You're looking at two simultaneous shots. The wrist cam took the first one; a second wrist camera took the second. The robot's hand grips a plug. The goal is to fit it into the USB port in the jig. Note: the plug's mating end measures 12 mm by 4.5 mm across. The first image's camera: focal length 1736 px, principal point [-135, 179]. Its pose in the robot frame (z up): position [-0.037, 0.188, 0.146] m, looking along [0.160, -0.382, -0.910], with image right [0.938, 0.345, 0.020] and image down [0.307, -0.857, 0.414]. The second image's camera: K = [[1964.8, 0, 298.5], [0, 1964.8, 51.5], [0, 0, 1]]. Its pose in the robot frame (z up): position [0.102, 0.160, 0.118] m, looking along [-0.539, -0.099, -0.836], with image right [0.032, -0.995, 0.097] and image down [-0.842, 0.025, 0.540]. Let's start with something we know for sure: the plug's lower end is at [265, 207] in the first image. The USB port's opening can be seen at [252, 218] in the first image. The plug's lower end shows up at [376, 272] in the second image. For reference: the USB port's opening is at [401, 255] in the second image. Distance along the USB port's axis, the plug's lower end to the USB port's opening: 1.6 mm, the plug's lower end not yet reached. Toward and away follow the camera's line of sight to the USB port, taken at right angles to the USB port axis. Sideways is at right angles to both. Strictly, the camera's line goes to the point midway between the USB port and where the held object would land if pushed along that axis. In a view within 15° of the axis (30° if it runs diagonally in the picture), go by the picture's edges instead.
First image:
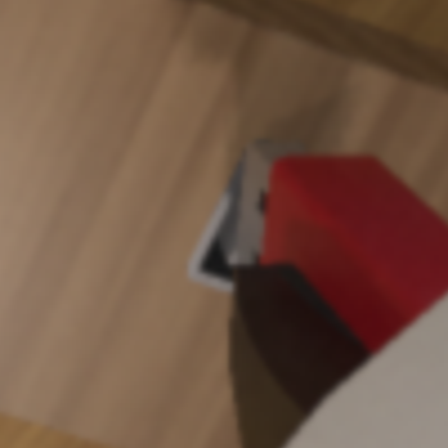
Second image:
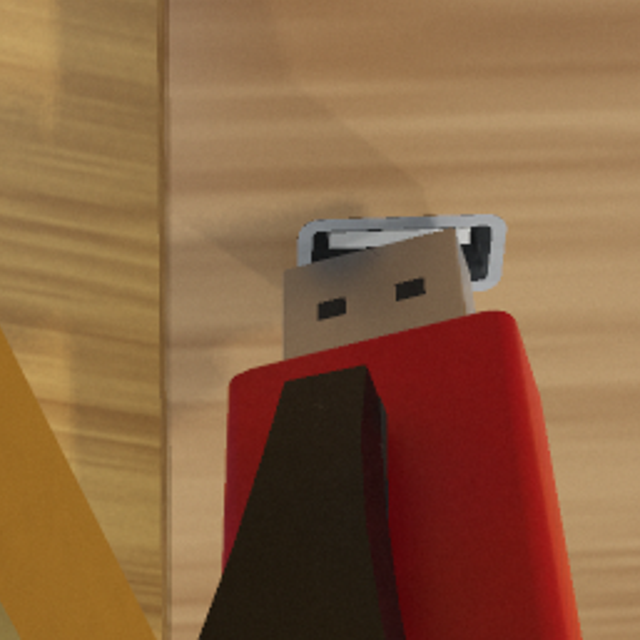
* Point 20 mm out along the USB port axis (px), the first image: [311, 335]
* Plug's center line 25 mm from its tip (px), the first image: [373, 336]
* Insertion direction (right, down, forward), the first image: [-0.02, -0.41, 0.91]
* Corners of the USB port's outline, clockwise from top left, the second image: [312, 231], [492, 224], [486, 279], [310, 286]
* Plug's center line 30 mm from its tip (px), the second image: [399, 605]
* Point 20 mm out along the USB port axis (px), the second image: [448, 466]
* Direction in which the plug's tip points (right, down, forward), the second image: [-0.01, -0.51, 0.86]
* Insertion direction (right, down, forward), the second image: [-0.10, -0.54, 0.84]
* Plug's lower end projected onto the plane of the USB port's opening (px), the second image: [373, 257]
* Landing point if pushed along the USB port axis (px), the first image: [260, 199]

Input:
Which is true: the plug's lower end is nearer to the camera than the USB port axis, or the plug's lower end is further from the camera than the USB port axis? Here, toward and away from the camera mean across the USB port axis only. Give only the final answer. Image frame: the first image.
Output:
Nearer

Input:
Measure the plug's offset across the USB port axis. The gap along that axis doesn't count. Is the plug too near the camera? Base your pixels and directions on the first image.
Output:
Yes

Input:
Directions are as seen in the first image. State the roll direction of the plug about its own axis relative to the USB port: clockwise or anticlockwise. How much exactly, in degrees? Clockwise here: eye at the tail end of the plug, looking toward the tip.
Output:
Anticlockwise, 19 degrees

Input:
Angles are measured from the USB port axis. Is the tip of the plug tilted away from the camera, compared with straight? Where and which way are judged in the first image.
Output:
Yes

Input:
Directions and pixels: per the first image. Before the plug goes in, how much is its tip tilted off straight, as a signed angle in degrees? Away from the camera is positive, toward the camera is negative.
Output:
+2°

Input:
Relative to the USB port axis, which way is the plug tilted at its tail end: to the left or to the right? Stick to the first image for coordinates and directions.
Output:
Right

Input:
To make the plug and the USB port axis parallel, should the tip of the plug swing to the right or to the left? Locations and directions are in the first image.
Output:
Right
